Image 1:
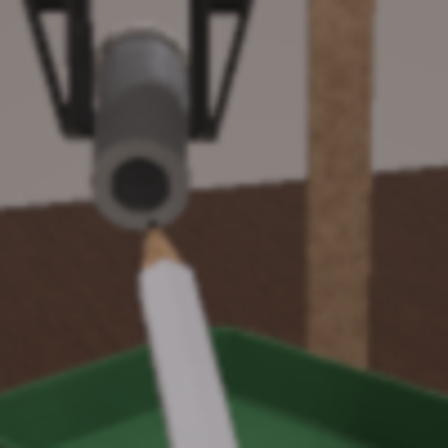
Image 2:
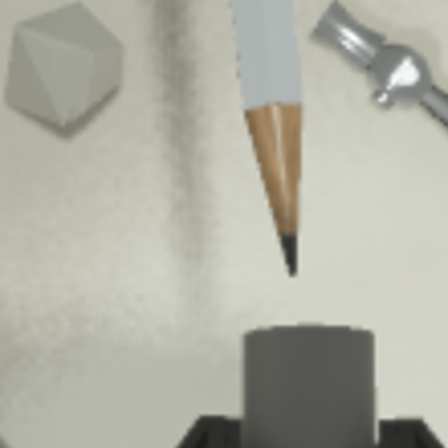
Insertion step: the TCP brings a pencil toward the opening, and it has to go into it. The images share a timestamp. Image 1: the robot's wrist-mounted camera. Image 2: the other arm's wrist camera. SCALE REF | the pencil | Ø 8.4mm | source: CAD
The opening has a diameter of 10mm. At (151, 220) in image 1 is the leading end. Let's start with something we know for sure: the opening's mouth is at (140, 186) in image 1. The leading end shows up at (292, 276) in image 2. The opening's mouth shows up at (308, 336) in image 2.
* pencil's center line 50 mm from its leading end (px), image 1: (192, 402)
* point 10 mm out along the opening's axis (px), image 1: (139, 220)
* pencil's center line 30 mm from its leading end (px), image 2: (264, 29)
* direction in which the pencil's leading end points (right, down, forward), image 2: [0.12, 0.99, 0.01]
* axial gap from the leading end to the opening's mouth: 0.8 cm
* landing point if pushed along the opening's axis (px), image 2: (293, 338)
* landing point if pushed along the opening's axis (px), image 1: (152, 195)
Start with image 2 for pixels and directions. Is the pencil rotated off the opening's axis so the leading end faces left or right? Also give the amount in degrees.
right, 6.2°
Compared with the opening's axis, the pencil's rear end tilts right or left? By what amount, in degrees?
left, 6.2°
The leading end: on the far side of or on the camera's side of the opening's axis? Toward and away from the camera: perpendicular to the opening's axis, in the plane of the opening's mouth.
far side
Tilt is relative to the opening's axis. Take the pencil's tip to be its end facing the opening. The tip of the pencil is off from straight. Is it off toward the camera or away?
away
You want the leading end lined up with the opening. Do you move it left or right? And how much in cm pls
right, 0.2 cm
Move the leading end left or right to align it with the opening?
right
